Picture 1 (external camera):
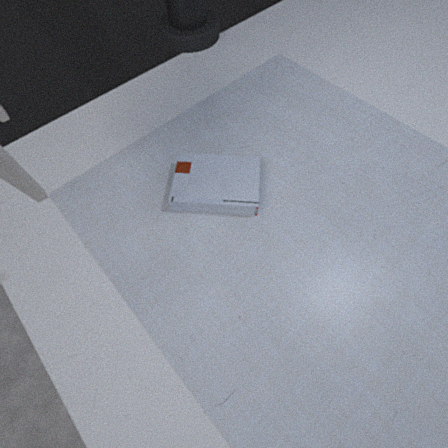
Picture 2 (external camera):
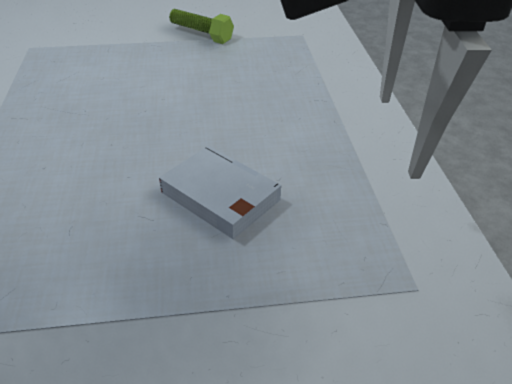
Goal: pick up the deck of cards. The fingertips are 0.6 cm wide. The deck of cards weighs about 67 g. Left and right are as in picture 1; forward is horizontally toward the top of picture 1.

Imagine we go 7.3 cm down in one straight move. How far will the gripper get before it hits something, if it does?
All the way
